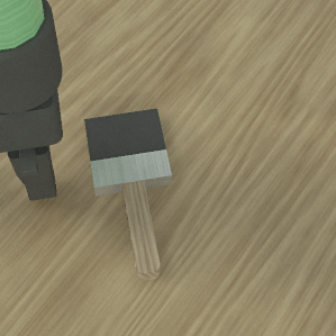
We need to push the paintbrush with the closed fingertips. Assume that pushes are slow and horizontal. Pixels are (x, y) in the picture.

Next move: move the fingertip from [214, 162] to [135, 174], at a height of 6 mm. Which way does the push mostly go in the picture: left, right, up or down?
left

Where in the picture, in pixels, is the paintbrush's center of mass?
[131, 174]

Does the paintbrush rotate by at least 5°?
No.
